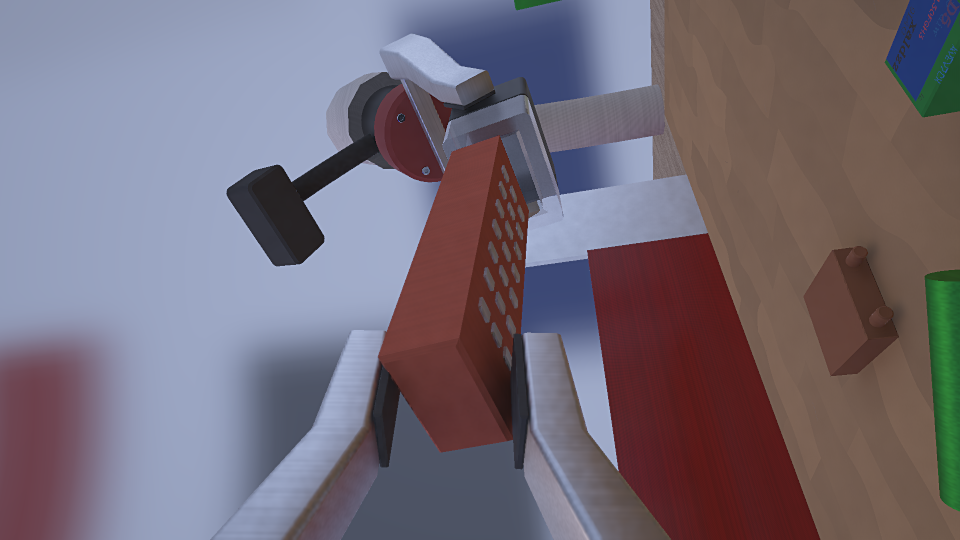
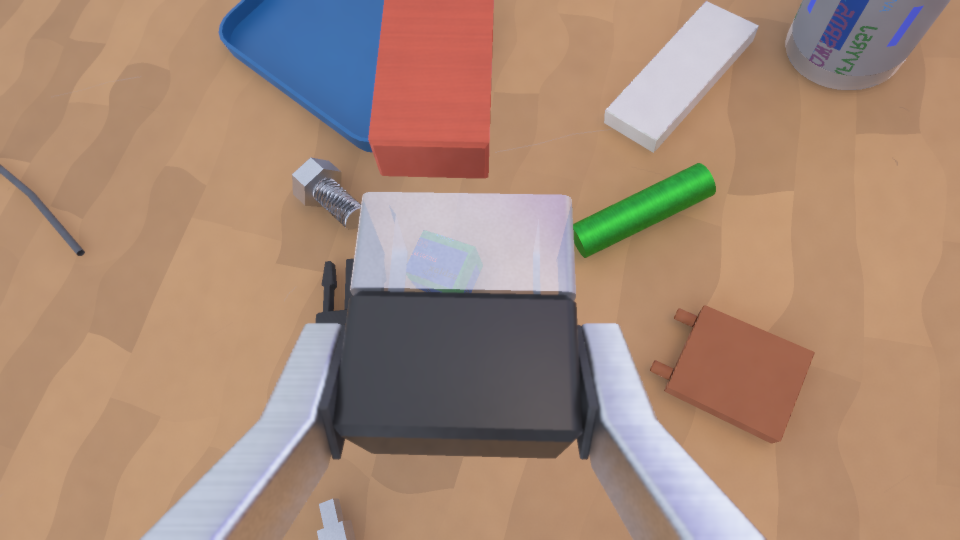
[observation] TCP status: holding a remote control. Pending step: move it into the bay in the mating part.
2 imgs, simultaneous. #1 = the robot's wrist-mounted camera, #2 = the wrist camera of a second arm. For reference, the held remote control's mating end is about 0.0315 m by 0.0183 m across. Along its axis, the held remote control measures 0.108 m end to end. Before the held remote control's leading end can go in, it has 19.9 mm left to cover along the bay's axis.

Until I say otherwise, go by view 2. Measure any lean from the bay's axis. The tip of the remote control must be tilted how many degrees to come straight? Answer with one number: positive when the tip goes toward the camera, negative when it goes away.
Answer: +4.2°

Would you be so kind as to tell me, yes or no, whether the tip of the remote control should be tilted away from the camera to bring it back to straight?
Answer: No

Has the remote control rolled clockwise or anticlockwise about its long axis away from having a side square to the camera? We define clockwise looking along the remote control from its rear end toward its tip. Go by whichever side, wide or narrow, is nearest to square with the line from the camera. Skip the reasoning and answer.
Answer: clockwise

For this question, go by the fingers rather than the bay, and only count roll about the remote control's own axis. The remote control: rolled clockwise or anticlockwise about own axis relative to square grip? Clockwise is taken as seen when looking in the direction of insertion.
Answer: anticlockwise

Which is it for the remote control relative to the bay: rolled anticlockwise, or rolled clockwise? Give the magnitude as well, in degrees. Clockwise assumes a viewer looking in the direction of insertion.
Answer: anticlockwise, 0.7°
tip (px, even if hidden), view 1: [491, 180]
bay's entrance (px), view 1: [504, 182]
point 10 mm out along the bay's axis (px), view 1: [504, 193]
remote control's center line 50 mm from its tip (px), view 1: [477, 254]
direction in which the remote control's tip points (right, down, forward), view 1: [0.10, -0.57, 0.81]
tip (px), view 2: [431, 162]
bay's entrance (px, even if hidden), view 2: [469, 230]
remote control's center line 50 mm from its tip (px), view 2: [441, 19]
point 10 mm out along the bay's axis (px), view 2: [470, 197]
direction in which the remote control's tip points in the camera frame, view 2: [-0.03, 0.94, -0.34]
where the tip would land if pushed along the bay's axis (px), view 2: [426, 227]
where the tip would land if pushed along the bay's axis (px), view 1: [492, 159]

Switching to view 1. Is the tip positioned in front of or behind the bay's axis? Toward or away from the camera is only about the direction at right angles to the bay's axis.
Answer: in front

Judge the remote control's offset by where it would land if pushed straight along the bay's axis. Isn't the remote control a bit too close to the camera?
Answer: Yes
